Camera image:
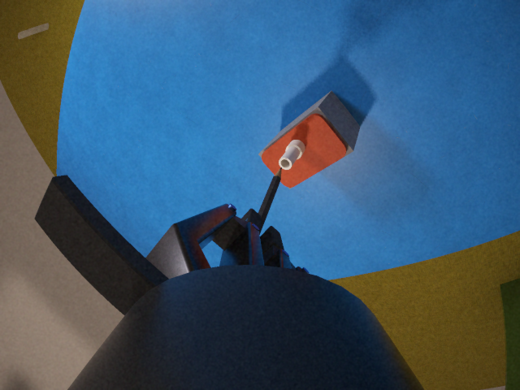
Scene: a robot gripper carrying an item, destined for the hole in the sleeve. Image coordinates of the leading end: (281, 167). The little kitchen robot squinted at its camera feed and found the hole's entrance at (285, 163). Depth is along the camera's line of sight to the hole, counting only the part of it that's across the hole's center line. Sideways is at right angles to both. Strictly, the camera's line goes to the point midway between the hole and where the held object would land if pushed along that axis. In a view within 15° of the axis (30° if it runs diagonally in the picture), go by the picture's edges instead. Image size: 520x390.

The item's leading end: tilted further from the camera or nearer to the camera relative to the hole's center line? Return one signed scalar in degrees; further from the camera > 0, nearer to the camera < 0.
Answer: -1
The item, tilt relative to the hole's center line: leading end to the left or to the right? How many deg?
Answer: left, 9 degrees
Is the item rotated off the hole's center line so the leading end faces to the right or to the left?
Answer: left
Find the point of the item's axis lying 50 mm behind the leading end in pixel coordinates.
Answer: (264, 209)
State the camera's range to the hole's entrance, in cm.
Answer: 22.5 cm
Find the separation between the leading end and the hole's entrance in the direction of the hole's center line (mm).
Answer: 7.4 mm
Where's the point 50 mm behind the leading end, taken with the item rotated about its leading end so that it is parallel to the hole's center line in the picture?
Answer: (255, 202)
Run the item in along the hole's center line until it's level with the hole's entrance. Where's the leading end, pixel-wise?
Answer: (284, 163)
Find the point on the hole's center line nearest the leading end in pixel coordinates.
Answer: (282, 167)
